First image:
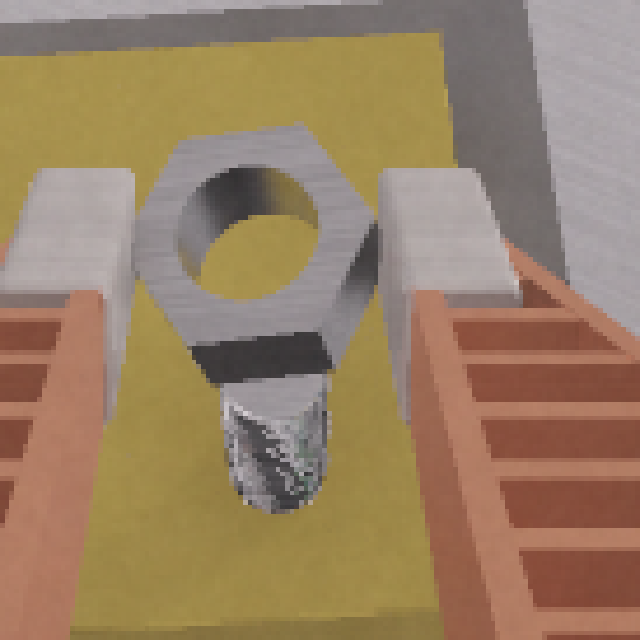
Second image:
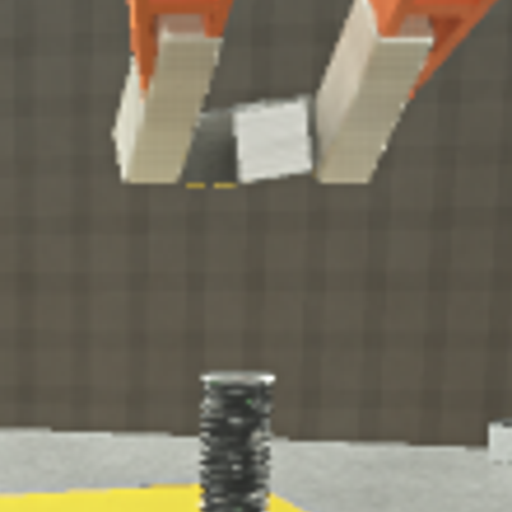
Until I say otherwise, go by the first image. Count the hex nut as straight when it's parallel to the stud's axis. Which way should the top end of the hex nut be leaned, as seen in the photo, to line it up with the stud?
Right

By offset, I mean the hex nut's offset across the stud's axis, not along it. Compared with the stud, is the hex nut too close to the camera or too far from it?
Too close

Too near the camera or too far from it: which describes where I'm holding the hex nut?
Too near the camera.

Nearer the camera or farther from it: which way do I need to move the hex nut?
Farther from it.
